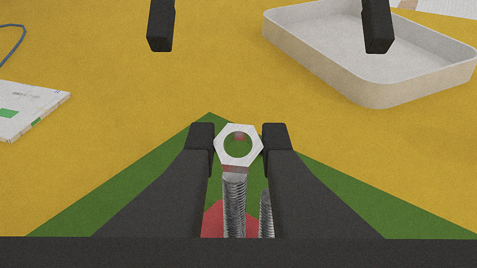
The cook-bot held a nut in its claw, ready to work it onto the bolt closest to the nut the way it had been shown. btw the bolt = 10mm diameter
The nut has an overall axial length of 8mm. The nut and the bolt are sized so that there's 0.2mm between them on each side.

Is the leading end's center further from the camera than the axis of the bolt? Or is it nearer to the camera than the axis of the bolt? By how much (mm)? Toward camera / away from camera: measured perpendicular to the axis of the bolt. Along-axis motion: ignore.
further, 1 mm
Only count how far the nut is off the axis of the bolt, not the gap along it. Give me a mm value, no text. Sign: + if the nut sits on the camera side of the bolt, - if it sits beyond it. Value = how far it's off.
-1
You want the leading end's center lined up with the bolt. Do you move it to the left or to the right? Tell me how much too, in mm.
left, 2 mm
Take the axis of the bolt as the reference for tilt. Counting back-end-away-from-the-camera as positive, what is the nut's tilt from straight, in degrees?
-27.9 degrees
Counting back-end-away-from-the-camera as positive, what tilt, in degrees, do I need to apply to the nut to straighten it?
27.9 degrees
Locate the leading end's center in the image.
(238, 153)
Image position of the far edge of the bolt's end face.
(234, 165)
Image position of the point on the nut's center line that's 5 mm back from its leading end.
(238, 148)
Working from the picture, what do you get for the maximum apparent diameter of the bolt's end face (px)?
25 px
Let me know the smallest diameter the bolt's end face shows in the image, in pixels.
17 px
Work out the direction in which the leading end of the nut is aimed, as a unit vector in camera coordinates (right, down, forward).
[0.03, 0.42, 0.91]
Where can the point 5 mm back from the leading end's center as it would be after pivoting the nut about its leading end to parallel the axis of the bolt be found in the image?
(238, 142)
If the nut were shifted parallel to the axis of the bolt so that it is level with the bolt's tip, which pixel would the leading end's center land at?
(238, 172)
